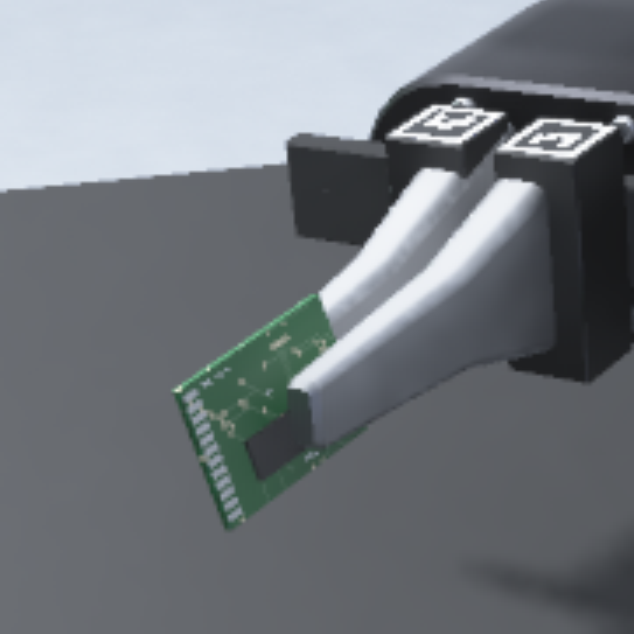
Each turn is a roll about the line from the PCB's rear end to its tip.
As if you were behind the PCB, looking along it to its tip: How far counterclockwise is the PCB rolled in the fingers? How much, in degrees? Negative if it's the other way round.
-16
